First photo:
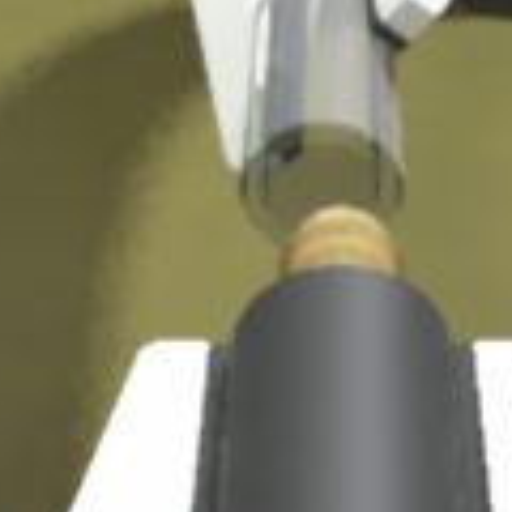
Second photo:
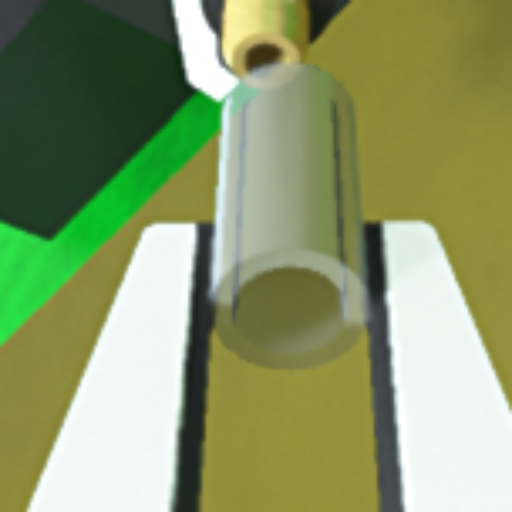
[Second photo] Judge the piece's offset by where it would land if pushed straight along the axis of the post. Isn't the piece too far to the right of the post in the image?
Yes
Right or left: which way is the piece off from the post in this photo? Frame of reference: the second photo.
It's off to the right.
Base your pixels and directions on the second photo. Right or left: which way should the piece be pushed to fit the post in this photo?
It should be pushed to the left.
